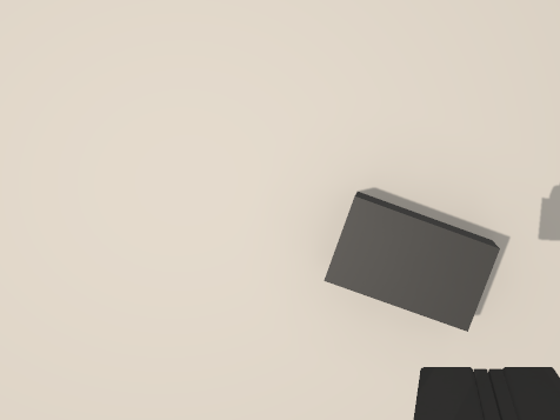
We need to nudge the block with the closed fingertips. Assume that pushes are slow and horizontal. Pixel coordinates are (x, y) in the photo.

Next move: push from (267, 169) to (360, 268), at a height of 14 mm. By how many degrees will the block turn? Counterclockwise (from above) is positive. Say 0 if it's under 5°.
25
